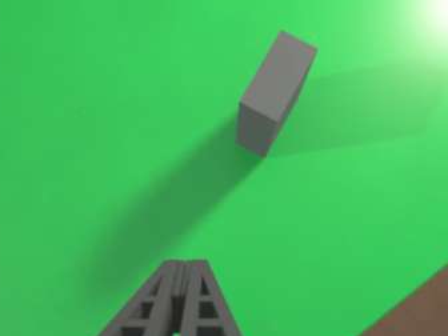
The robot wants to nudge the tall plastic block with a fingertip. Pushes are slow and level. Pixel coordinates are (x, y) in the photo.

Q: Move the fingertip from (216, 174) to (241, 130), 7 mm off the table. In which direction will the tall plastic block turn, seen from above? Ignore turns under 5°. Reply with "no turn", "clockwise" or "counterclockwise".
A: clockwise
